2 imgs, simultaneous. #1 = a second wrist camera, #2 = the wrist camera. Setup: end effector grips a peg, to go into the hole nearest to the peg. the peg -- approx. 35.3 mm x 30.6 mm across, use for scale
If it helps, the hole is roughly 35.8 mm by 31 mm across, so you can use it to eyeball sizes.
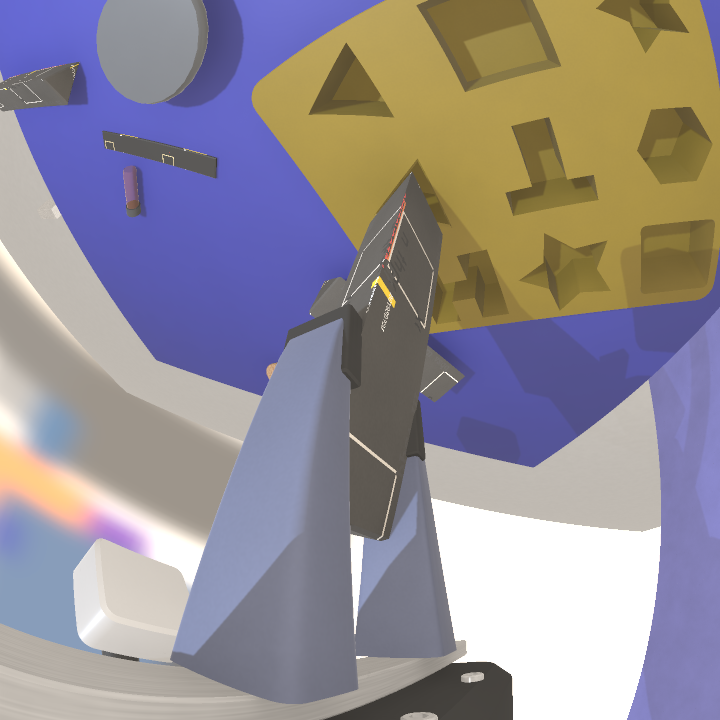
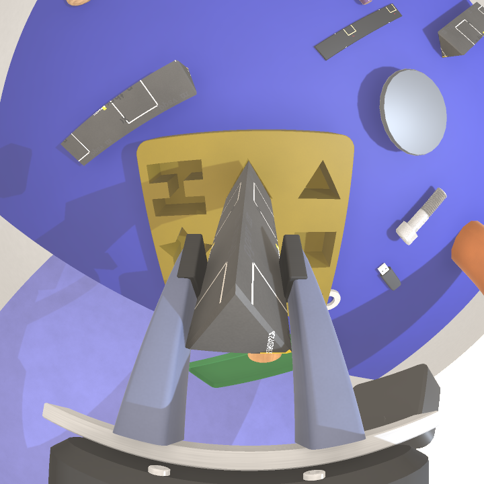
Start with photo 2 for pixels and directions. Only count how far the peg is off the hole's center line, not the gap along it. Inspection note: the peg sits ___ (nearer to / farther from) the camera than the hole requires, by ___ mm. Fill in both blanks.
Nearer to, 1.9 mm
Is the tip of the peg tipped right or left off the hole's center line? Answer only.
Right
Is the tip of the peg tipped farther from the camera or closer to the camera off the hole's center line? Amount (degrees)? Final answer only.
2° closer
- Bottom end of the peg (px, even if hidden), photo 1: x=408, y=209
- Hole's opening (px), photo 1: x=414, y=201
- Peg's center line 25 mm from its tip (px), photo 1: x=400, y=239
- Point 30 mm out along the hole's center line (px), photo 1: x=402, y=234
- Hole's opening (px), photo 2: x=248, y=186
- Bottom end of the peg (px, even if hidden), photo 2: x=248, y=186
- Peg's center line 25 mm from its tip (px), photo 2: x=247, y=197
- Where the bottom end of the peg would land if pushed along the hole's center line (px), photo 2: x=248, y=183
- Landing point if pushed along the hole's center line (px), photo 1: x=411, y=202
